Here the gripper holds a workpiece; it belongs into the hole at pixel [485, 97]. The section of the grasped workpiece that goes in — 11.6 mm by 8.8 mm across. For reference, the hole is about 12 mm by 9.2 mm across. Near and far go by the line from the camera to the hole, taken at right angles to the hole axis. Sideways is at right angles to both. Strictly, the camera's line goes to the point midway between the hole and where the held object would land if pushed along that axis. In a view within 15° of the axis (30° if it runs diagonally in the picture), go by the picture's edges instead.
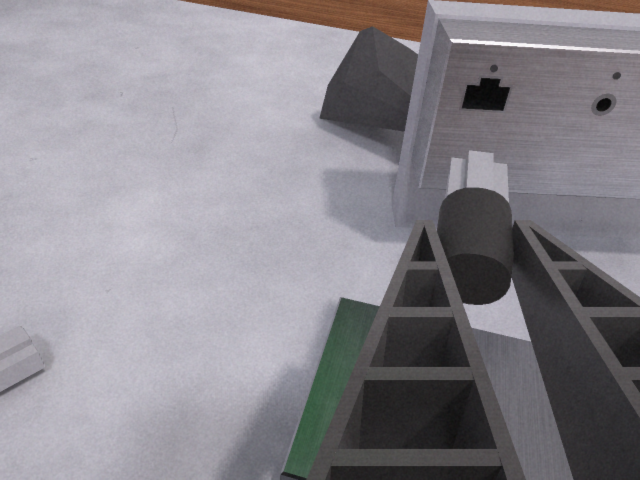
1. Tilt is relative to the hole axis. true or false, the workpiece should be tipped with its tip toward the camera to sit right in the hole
true
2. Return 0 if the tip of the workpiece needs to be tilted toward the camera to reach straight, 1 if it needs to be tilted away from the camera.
0
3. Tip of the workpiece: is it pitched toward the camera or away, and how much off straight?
Away, 8°
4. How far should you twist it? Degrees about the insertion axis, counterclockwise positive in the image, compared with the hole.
-3
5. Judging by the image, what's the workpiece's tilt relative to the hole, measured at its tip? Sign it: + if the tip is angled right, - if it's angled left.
12°
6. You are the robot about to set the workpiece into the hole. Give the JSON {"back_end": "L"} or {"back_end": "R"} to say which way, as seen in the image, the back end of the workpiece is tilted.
{"back_end": "L"}
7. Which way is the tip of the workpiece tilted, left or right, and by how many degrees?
Right, 12 degrees
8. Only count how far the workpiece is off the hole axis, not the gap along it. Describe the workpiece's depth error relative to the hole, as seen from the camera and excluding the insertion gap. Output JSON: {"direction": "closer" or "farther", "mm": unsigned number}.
{"direction": "closer", "mm": 7.0}
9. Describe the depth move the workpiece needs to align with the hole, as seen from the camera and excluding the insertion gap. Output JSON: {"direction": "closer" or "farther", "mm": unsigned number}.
{"direction": "farther", "mm": 7.0}
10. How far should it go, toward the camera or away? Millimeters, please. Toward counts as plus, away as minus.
-7.0 mm
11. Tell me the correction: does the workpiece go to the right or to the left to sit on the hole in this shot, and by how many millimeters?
To the right, 9.5 millimeters
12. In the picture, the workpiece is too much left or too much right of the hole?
Too much left
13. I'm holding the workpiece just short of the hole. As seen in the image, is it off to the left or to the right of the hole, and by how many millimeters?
To the left, 9.5 mm
